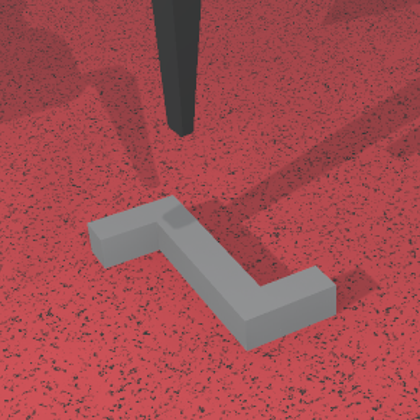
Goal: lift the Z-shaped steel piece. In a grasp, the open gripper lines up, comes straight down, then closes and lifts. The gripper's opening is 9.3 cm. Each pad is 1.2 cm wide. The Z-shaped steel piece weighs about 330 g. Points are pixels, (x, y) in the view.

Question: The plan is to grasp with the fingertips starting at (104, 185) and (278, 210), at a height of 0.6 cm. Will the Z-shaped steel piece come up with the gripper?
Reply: No.
